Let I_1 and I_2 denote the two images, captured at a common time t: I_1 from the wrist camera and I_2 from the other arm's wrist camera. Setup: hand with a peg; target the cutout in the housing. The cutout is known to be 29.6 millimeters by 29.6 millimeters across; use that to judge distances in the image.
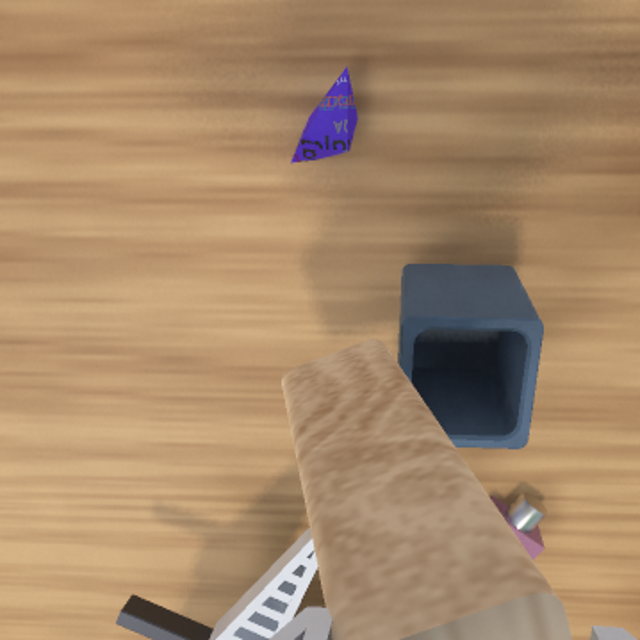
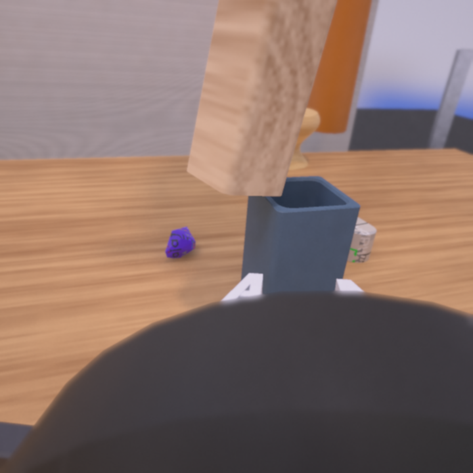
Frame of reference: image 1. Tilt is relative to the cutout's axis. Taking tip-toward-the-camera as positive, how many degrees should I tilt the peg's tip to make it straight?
3 degrees
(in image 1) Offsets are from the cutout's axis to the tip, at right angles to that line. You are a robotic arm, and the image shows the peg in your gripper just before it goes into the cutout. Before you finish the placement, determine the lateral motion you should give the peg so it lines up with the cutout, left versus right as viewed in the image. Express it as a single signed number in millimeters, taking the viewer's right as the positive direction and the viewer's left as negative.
+31.9 mm
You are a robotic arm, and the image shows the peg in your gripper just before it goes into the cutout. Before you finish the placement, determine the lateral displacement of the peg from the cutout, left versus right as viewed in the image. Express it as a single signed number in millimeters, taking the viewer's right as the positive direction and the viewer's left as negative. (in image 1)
-31.9 mm
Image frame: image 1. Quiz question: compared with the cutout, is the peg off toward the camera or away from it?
Away from it
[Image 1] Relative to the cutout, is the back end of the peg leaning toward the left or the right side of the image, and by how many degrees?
Toward the right side, 11 degrees
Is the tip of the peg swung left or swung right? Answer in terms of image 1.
It's swung left.
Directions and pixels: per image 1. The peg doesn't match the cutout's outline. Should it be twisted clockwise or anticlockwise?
clockwise
